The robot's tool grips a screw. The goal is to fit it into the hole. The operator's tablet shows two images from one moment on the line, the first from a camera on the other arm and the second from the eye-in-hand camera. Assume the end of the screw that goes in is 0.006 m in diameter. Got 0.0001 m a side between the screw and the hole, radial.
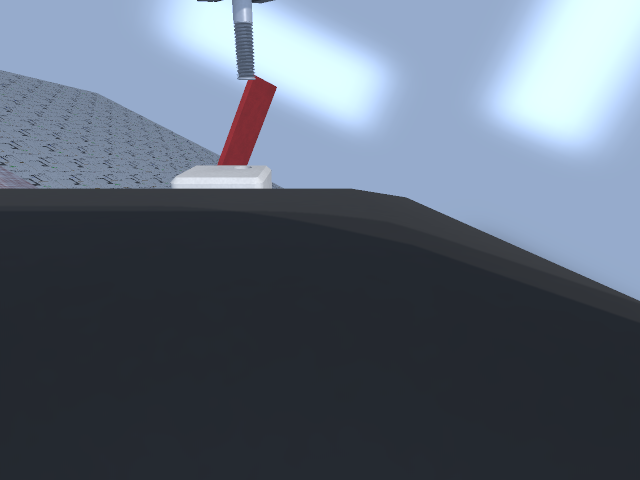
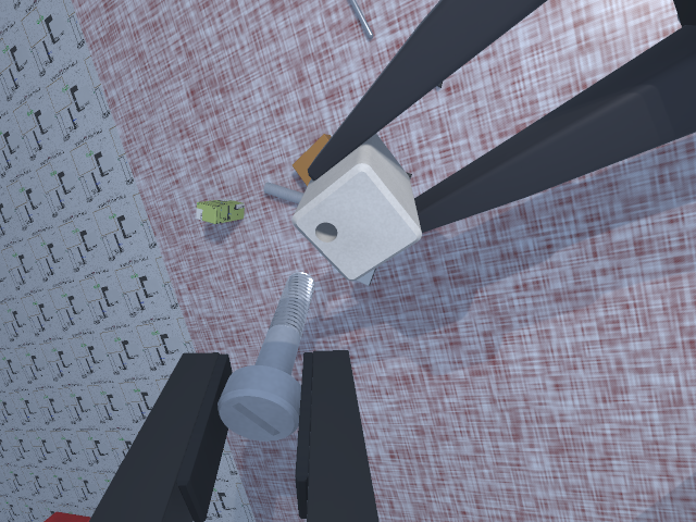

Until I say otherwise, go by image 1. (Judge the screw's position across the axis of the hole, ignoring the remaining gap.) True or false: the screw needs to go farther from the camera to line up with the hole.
True

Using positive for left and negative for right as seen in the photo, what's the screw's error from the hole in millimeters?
-3 mm

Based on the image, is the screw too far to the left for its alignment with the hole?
No

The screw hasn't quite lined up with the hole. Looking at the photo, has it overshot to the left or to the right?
It has overshot to the right.
